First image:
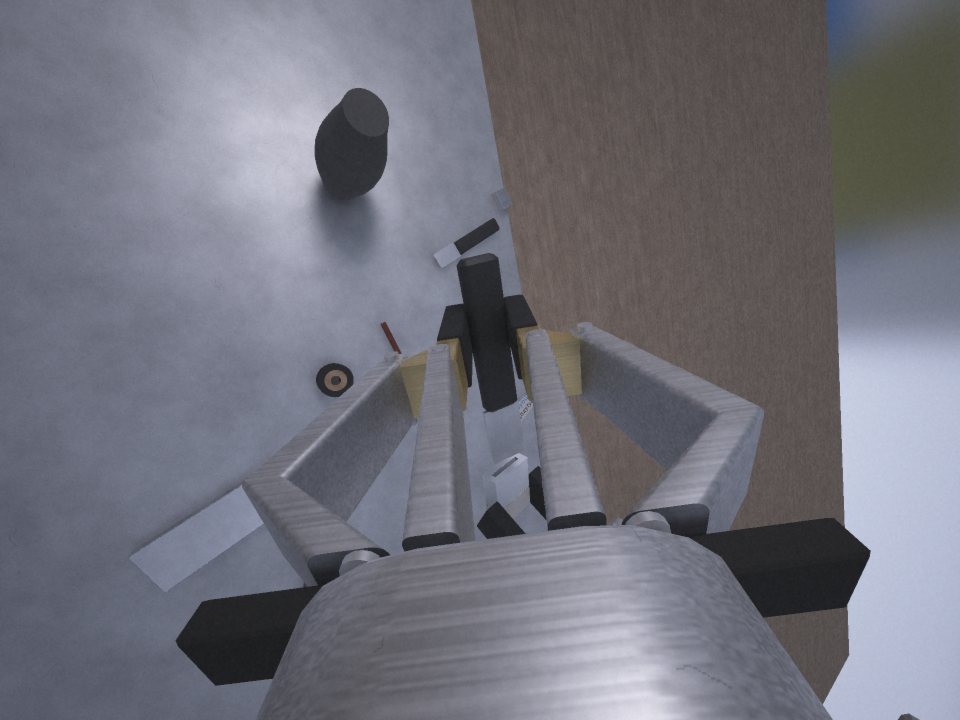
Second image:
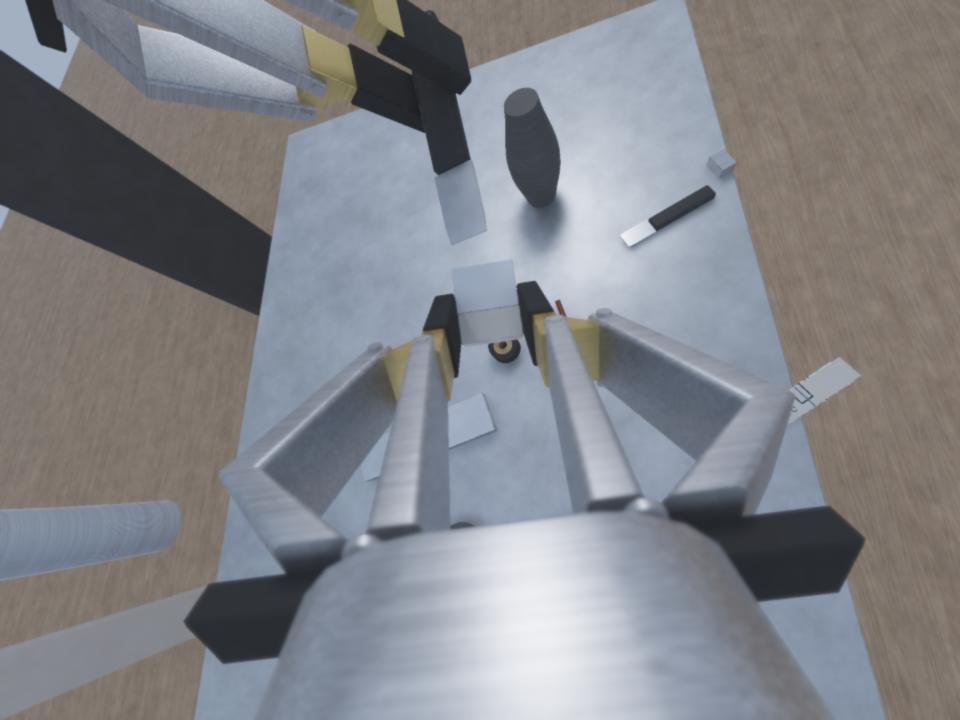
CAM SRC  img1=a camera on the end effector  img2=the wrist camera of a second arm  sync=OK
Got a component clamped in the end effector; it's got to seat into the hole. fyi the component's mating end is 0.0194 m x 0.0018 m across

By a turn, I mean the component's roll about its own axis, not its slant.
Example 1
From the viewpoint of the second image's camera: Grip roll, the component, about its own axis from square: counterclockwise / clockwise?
Clockwise

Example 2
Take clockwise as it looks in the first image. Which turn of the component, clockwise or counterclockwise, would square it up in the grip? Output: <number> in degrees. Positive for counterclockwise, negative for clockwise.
-25

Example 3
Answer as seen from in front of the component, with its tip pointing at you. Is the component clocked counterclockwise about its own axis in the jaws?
No

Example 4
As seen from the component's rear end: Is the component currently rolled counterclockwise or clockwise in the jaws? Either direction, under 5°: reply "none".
Counterclockwise

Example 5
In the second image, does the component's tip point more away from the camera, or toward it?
Toward
